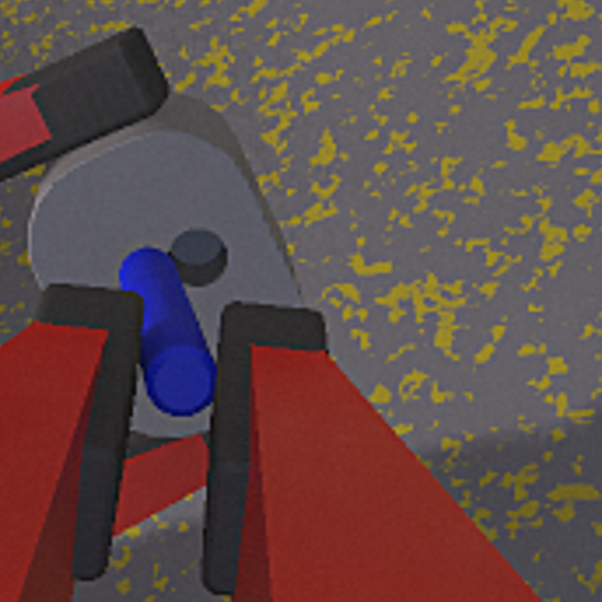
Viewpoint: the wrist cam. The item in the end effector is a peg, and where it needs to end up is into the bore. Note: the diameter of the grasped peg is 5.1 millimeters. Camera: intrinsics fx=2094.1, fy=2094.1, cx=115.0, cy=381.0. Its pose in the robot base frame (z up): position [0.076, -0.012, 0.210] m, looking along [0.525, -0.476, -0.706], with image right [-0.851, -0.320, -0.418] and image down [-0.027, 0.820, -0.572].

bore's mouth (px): x=198, y=257
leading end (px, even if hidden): x=147, y=274
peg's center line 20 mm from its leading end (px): x=162, y=321
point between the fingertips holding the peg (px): x=178, y=350
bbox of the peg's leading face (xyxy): [126, 253, 169, 296]
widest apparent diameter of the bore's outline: 60 px
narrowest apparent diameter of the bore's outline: 58 px
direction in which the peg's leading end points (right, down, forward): [-0.04, -0.23, 0.97]
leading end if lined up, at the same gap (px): x=200, y=275
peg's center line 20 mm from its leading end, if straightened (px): x=148, y=334

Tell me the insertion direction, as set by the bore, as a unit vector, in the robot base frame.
[0.50, -0.69, -0.52]

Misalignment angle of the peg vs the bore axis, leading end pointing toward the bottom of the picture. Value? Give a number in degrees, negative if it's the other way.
3.1

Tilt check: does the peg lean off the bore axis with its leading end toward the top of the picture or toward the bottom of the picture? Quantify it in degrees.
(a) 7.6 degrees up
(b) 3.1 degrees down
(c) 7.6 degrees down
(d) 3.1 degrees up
b

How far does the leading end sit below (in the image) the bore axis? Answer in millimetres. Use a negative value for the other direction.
-0.1

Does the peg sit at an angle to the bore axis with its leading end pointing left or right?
left

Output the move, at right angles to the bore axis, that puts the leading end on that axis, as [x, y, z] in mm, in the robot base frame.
[-3.9, -1.4, -1.9]
